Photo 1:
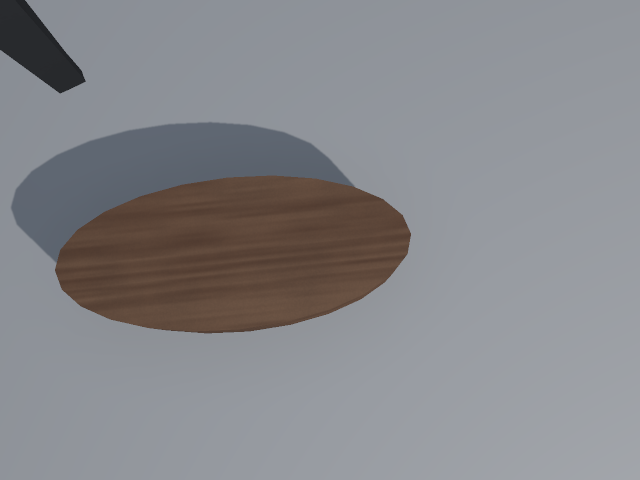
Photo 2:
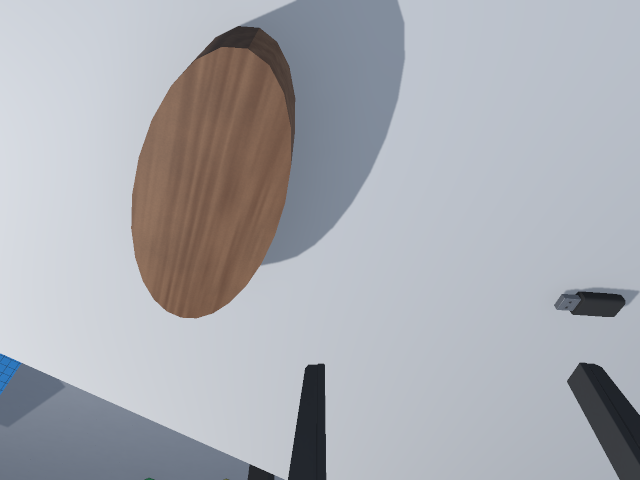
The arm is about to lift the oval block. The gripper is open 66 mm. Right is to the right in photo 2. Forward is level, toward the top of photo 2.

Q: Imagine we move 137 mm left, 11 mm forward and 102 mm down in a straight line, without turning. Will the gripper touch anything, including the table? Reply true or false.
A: true
